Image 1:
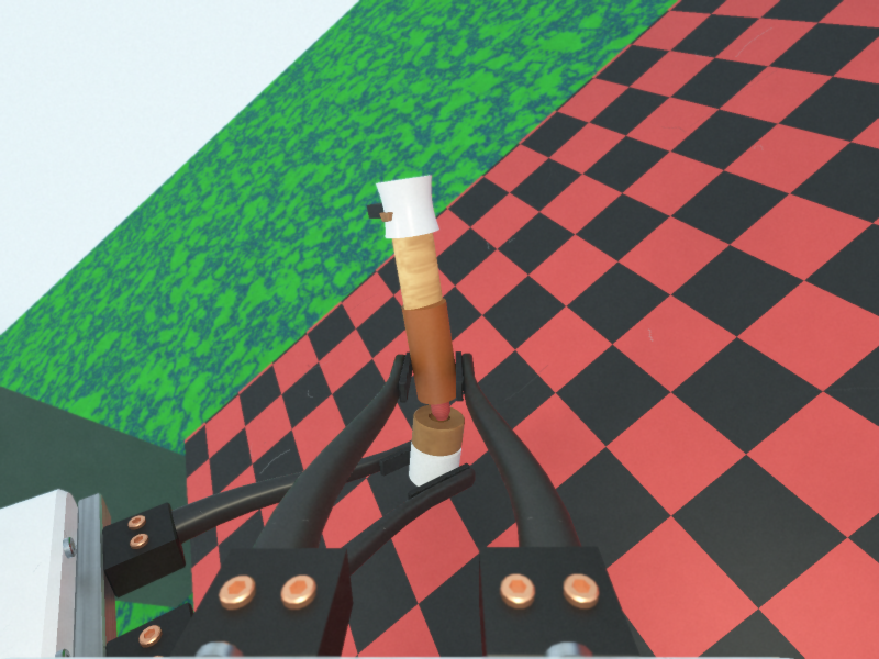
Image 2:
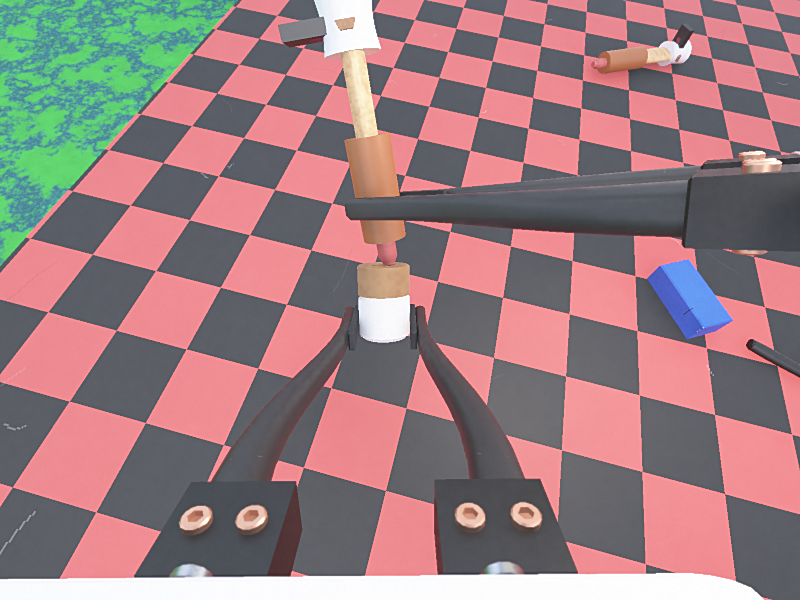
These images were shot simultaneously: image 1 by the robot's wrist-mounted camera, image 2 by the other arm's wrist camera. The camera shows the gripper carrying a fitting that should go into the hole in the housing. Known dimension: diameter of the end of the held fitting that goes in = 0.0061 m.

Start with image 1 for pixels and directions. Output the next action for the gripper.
Tilt the fitting's back end 13.5° to the right, pivoting on its tip. Move the fitting 0.10 cm to the left and 0.17 cm further from the camera. Then push it straight in.
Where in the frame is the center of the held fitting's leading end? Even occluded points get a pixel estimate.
[442, 417]
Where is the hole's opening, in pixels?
[439, 416]
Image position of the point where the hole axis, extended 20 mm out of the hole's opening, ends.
[445, 360]
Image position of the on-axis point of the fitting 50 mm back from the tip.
[417, 266]
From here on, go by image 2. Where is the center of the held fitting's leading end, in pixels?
[389, 263]
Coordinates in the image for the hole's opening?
[383, 264]
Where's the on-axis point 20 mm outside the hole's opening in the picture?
[381, 201]
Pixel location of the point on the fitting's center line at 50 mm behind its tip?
[359, 93]
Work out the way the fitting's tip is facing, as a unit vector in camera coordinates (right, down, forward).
[0.15, 0.91, 0.39]
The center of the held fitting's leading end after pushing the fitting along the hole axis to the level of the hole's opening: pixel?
[389, 264]
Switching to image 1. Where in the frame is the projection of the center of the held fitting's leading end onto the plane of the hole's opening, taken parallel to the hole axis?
[442, 419]
